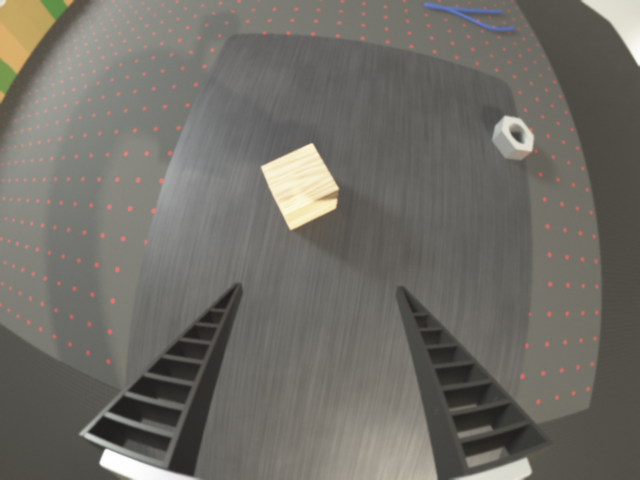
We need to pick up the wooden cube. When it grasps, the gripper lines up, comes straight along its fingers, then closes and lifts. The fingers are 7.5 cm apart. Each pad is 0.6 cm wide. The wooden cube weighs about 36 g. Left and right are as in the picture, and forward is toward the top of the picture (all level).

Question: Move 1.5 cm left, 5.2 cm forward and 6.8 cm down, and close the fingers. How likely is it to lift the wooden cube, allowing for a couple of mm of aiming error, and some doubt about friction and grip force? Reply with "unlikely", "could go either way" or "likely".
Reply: unlikely

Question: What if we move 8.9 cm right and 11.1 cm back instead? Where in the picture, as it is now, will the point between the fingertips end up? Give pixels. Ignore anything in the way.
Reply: [473, 469]

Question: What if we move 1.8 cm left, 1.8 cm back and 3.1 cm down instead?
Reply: [288, 323]

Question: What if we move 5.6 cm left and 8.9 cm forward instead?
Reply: [223, 132]
